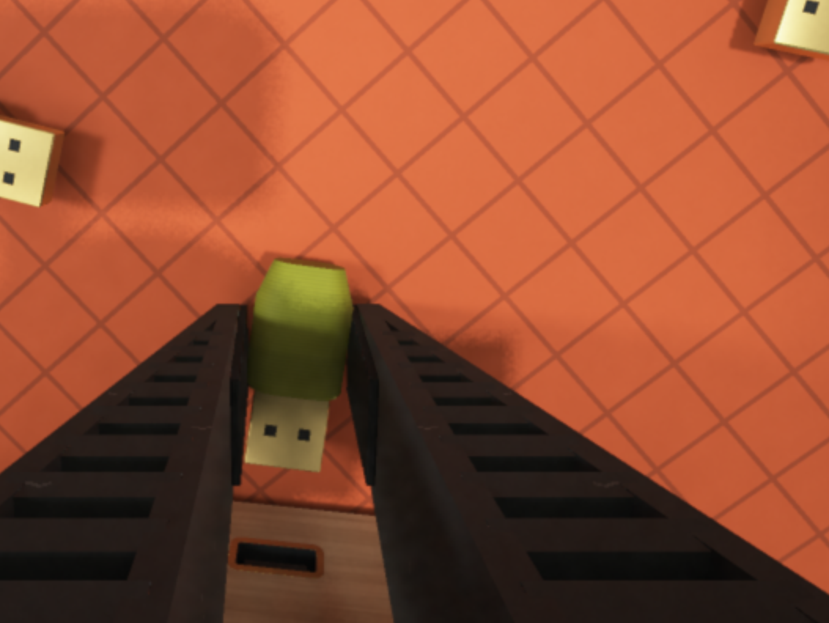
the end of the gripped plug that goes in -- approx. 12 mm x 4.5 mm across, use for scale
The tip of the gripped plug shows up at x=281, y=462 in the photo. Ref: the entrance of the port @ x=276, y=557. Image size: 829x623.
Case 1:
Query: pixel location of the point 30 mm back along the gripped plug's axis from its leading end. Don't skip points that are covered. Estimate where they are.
x=307, y=276
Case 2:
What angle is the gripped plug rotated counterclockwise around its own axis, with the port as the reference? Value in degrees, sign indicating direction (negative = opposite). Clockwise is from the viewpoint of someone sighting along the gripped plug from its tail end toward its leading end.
2.8
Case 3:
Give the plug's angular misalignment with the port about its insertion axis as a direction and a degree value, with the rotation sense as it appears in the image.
anticlockwise 2.8 deg
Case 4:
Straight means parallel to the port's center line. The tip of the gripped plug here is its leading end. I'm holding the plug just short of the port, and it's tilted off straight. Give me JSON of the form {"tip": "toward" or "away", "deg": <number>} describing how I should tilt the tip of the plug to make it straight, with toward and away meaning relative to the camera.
{"tip": "away", "deg": 7.8}
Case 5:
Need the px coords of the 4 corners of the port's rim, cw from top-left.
x=238, y=541, x=316, y=550, x=316, y=573, x=234, y=564
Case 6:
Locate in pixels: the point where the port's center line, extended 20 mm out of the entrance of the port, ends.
x=287, y=437
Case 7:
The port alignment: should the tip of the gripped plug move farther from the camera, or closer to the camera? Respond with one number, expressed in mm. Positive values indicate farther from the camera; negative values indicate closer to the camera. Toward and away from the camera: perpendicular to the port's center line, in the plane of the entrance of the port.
-5.2
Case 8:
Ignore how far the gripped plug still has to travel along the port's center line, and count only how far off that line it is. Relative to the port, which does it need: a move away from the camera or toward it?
toward
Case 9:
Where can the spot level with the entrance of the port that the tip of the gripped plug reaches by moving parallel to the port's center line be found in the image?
x=275, y=533
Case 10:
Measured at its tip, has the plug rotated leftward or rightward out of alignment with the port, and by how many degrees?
Leftward, 2.7°
